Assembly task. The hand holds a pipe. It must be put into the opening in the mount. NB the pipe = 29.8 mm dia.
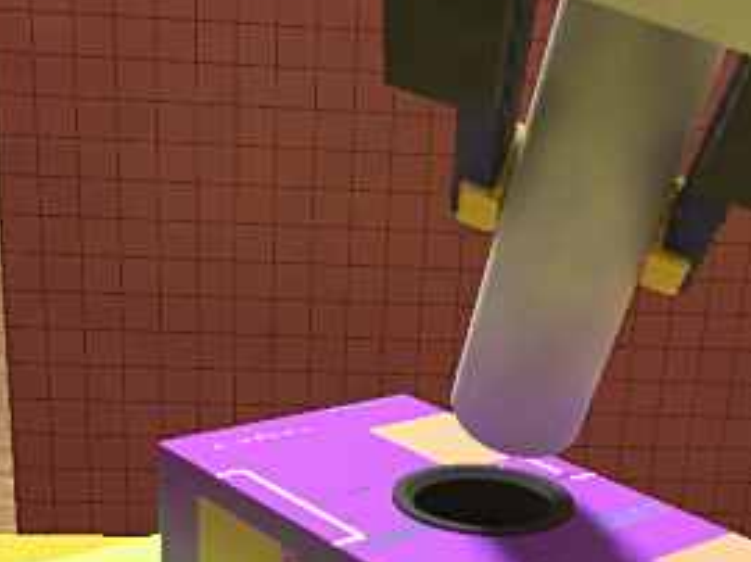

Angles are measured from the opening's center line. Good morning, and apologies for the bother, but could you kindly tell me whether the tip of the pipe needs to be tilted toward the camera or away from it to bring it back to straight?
Toward
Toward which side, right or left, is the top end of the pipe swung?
right
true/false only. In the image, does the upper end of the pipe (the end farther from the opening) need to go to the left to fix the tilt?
true
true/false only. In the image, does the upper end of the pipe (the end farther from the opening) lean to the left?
false
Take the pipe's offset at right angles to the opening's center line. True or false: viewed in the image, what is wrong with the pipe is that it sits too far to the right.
True
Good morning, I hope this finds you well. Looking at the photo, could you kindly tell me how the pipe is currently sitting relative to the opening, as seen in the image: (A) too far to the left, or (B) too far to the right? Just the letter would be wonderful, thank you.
B
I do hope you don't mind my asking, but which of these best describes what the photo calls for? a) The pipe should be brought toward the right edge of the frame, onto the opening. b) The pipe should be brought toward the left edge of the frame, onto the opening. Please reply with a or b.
b
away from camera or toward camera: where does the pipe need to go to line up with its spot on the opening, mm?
toward camera, 4.8 mm
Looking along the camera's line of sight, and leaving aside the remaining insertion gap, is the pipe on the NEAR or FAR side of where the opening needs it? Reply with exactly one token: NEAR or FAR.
FAR
